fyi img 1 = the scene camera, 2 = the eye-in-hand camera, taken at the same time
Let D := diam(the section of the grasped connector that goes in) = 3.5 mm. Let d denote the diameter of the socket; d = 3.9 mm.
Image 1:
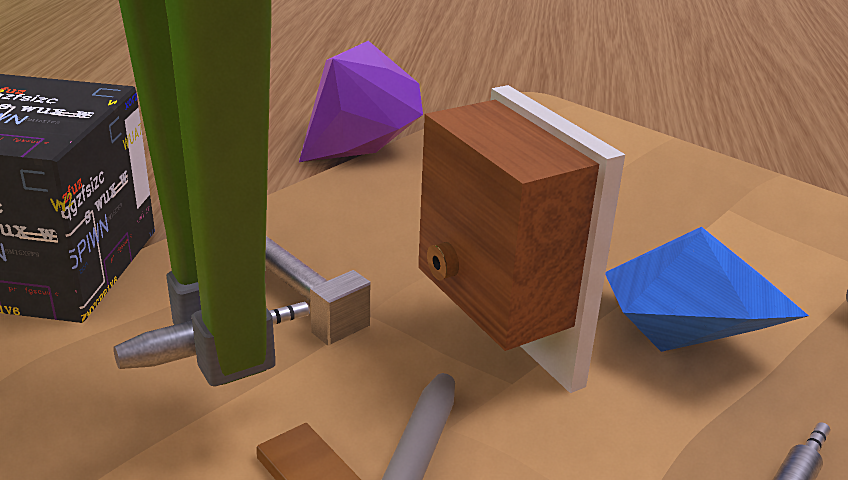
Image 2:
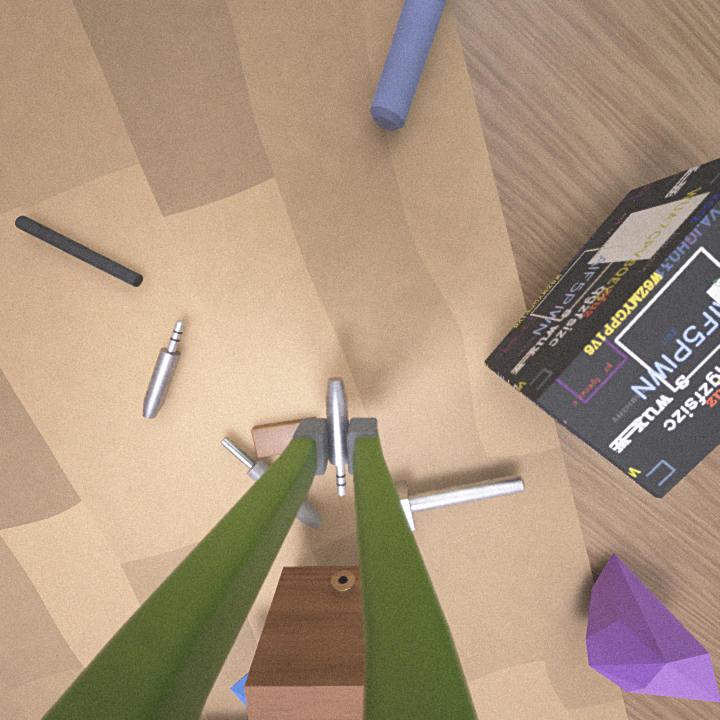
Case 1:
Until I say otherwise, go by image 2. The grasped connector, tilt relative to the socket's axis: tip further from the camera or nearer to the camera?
further
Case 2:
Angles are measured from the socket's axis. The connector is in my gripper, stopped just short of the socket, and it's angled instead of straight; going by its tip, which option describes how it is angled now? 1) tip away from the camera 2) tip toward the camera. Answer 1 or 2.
1
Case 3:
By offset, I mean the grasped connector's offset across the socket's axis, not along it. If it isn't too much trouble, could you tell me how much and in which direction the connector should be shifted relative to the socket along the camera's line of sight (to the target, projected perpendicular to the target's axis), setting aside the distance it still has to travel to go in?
2.9 mm toward the camera
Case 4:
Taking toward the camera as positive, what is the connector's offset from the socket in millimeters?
-2.9 mm
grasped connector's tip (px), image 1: [307, 308]
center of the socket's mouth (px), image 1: [436, 262]
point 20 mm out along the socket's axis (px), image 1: [367, 282]
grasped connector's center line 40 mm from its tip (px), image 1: [141, 351]
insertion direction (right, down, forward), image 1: [0.86, -0.24, 0.45]
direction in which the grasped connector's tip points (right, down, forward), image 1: [0.86, -0.20, 0.47]
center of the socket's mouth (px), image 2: [343, 580]
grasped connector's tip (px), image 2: [341, 493]
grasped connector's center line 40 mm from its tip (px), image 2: [336, 393]
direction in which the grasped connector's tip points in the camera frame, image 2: [0.03, 0.97, 0.25]
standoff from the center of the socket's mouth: 35.7 mm
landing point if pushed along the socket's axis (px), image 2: [345, 573]
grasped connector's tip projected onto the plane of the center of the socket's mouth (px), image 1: [434, 271]
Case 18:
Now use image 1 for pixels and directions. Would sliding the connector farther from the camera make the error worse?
Yes
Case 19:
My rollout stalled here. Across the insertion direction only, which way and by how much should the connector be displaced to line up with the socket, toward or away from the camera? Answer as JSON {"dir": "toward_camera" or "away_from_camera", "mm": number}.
{"dir": "toward_camera", "mm": 2.4}
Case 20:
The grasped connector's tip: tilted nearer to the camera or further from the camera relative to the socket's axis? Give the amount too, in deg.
further, 2 degrees
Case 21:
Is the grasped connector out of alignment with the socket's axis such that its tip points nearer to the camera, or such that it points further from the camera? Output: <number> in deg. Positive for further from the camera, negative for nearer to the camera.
2
